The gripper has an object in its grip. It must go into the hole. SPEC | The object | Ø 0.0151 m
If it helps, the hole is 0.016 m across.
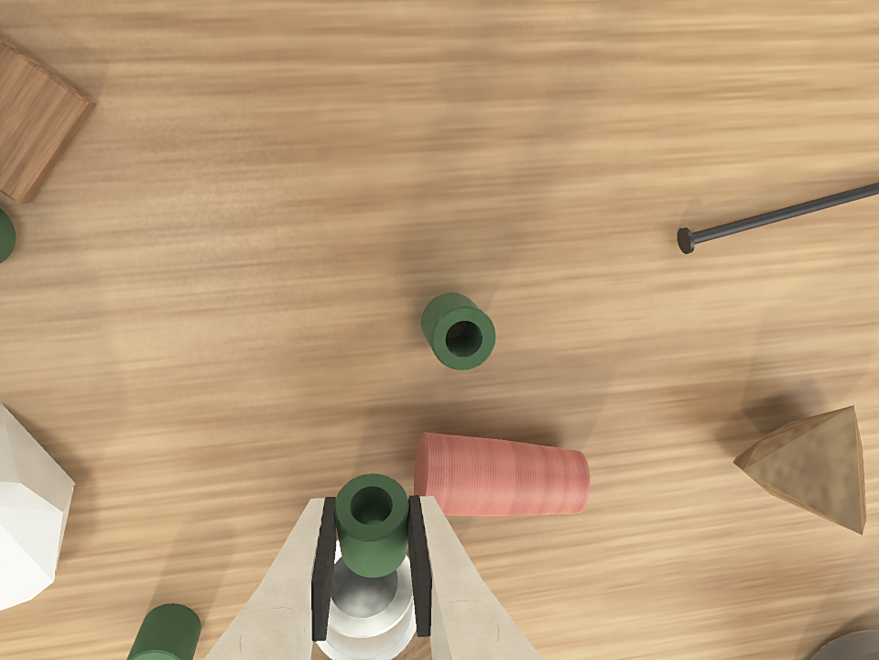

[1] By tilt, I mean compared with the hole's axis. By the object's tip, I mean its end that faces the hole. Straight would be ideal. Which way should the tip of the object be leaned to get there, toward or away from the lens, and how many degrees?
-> Away from the lens, 3°
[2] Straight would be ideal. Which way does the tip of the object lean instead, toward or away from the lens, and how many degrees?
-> Toward the lens, 3°
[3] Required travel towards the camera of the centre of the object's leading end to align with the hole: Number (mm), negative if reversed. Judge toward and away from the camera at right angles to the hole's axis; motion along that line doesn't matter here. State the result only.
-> 4.2
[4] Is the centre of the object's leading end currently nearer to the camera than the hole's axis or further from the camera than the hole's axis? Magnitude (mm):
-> 4.2 mm further
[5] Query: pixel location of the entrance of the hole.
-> (363, 581)
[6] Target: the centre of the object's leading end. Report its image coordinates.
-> (374, 544)
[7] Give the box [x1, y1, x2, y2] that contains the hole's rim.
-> [328, 547, 397, 617]
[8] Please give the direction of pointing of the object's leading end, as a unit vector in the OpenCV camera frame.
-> [-0.04, 0.68, 0.73]
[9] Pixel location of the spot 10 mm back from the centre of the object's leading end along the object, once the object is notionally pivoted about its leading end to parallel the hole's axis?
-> (374, 525)
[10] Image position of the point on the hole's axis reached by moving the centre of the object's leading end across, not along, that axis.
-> (362, 564)
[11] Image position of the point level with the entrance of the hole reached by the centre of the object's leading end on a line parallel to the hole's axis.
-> (374, 562)
